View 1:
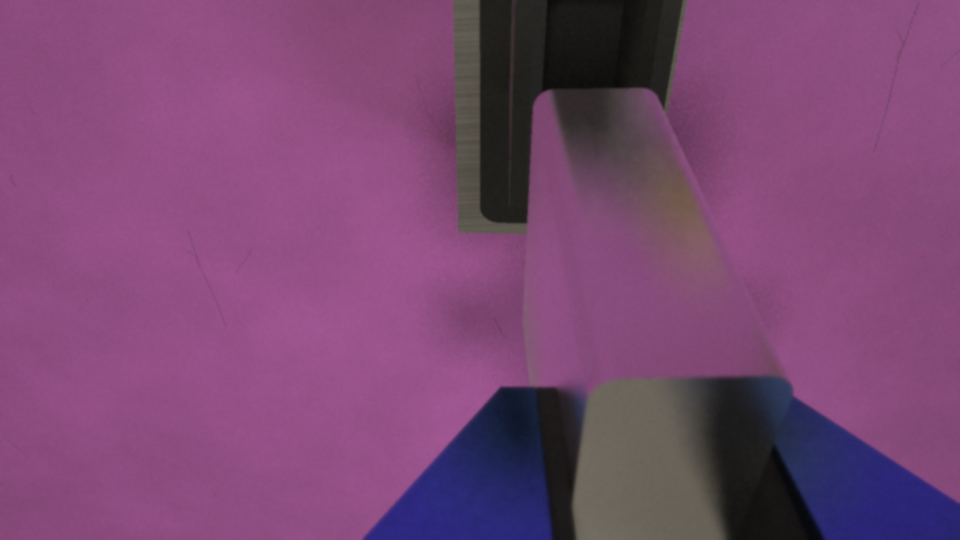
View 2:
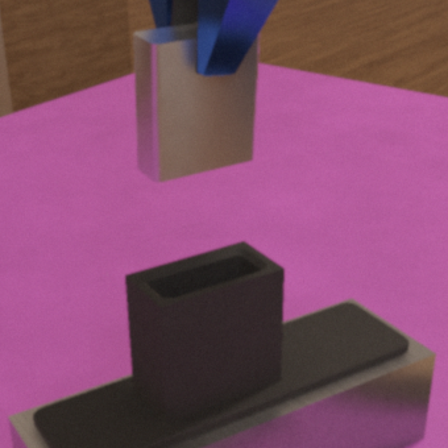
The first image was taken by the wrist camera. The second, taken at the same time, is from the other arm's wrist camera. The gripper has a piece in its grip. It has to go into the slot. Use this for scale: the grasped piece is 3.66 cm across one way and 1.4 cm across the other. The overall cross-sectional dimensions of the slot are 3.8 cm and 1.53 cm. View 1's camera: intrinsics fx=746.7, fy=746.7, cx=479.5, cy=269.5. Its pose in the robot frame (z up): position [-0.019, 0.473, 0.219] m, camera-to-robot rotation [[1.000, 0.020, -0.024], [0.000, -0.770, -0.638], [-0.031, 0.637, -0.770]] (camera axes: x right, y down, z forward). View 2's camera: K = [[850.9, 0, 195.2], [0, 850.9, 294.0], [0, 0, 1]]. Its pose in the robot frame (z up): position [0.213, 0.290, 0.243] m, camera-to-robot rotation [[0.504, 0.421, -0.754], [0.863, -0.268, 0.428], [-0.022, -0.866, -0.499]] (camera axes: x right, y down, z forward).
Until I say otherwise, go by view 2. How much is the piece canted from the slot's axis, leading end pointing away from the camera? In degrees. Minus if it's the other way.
3
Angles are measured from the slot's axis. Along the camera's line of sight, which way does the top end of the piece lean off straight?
Toward the camera
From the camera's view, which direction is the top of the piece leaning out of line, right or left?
Right
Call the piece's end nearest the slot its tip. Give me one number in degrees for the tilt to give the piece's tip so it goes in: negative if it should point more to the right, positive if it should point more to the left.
-2°
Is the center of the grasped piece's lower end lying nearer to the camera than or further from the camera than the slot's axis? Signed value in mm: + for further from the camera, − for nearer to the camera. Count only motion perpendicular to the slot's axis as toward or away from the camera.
3.3
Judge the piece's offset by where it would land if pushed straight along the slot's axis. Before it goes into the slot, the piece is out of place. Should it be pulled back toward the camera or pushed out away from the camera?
Pulled back
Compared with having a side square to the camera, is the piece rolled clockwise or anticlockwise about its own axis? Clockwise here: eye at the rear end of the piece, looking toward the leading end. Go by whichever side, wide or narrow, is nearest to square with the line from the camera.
anticlockwise
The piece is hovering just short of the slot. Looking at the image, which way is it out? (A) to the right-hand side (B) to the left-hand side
B
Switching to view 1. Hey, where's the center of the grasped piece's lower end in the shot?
[583, 225]
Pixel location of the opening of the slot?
[589, 88]
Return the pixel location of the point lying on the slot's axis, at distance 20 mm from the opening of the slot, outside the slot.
[601, 151]
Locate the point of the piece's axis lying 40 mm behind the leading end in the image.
[649, 509]
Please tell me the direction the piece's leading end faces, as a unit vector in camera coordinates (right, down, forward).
[-0.03, -0.64, 0.77]
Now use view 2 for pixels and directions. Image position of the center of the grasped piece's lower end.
[196, 163]
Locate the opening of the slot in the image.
[205, 271]
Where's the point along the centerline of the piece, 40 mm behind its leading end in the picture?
[197, 37]
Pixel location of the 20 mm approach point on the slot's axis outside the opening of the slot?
[203, 217]
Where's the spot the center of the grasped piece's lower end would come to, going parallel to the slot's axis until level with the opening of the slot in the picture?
[198, 267]
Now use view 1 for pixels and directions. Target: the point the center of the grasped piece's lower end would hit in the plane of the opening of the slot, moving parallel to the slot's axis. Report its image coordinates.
[565, 88]
